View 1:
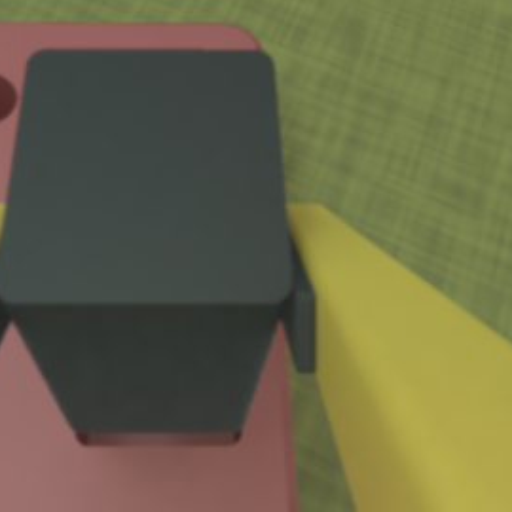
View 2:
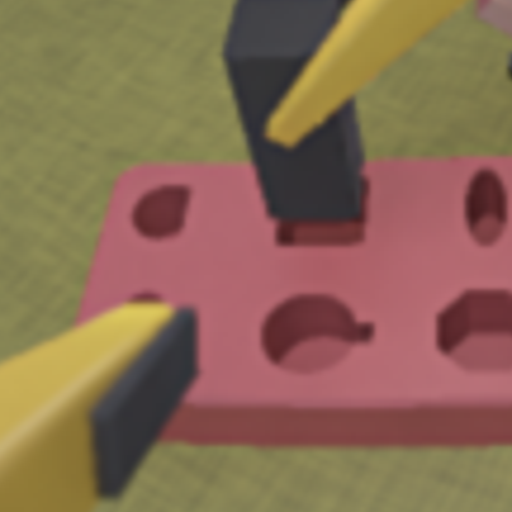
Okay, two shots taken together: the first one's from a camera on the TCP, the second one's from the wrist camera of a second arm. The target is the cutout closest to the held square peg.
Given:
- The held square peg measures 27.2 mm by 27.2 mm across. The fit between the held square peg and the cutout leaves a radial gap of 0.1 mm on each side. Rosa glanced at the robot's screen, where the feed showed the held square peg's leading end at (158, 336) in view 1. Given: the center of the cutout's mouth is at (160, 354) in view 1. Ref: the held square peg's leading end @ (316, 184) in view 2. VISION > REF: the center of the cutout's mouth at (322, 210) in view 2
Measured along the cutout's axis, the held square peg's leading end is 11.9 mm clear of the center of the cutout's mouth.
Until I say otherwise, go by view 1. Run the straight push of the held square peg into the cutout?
Yes. It's lined up and straight, so push it straight in.
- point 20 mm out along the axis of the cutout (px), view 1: (157, 322)
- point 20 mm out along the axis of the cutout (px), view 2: (312, 166)
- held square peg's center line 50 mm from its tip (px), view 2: (288, 59)
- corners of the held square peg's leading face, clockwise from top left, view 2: (277, 152), (365, 150), (359, 219), (266, 220)
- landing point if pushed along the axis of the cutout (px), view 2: (322, 210)
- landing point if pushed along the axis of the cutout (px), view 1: (159, 354)
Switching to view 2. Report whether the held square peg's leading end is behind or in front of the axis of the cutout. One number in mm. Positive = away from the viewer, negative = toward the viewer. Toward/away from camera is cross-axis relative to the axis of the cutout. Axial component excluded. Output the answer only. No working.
-0.1
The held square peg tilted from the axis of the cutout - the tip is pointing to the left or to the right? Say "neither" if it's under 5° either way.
neither
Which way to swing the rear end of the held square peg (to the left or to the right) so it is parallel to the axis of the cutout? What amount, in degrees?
right, 0.5°
